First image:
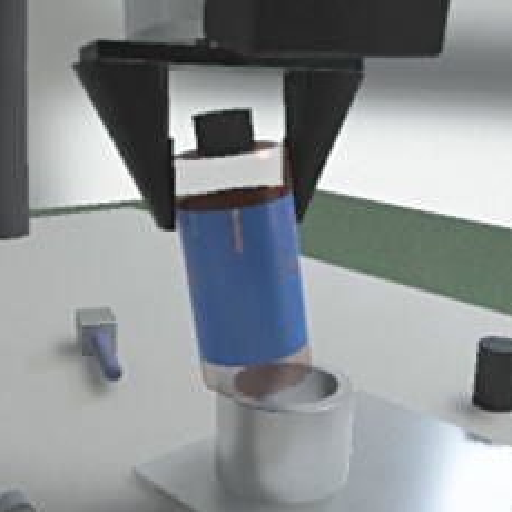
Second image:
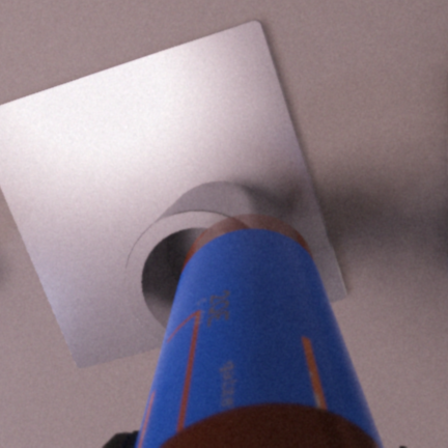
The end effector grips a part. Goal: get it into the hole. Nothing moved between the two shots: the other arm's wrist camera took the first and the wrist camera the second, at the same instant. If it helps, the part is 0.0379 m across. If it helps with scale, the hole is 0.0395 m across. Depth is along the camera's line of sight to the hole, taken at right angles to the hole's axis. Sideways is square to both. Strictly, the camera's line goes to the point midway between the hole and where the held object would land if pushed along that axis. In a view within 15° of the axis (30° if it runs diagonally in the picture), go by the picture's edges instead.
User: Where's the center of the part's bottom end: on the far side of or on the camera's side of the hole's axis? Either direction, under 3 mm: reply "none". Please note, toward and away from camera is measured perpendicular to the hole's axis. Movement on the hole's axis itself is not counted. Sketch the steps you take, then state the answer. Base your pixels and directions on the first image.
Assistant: The first image: leading end at (258, 375), hole at (286, 381)
The second image: leading end at (249, 271), hole at (201, 286)
Let g be the gap along the axis, d the offset away from the first image's camera, and s the offset to the right in the first image
s ≈ -9.9 mm
In the first image it looks 1.7 mm out along the axis: 0.92 g + 0.39 d + 0.01 s = 1.7
In the second image it looks -8.9 mm out along the axis: 0.54 g + 0.84 d - 0.05 s = -8.9
Solving: g = 9.2 mm, d = -17.1 mm
Answer: camera's side
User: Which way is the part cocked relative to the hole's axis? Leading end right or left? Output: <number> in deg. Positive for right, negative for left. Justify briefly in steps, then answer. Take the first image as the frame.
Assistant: Leading end at (258, 375)
50 mm back along its center line: (238, 236)
If it were straight, that would be at (264, 234)
The difference has a component of 24.9 px left
At about 3.03 px/mm, that's 24.9 / 3.03 = 8.2 mm
Its tail end leans asin(8.2 / 50) = 9° that way, so its leading end points right
Answer: +9
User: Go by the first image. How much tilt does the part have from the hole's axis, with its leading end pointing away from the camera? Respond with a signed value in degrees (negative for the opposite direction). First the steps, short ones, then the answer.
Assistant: If it were straight, the part would be seen about 68° from end-on
It's seen about 66° from end-on
Its tail end leans 68 - 66 = 2° towards the camera, so its leading end points away from the camera
Answer: +2
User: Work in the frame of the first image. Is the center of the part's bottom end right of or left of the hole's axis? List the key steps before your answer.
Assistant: Leading end at (258, 375), hole at (286, 381)
Gap along the axis ≈ 9.0 mm
Pushed straight in, it lands at (257, 399)
Its miss has a component of 27.6 px left
Scale that way ≈ 2.79 px/mm
Offset = 27.6 / 2.79 = 9.9 mm
Answer: left
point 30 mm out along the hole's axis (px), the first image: (289, 304)
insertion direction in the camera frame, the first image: [-0.05, 0.97, 0.23]
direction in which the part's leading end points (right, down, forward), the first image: [0.11, 0.96, 0.27]
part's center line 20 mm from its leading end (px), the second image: (251, 316)
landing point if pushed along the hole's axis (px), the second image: (253, 257)
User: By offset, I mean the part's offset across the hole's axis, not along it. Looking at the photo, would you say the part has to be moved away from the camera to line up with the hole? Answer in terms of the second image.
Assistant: Yes
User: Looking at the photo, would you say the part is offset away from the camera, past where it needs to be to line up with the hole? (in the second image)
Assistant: No
